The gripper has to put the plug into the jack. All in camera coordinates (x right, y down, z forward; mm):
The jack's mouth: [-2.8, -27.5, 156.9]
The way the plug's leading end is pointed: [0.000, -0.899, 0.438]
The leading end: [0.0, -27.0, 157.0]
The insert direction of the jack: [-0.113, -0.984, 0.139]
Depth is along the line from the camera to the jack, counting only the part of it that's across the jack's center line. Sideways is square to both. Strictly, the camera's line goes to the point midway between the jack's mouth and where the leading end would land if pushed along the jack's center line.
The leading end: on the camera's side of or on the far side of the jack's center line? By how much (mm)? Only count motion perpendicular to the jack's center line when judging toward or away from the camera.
0.3 mm to the far side
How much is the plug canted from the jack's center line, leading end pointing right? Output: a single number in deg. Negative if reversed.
6
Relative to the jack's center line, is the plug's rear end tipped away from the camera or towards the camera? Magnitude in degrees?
18° towards
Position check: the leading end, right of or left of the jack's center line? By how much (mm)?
2.7 mm right
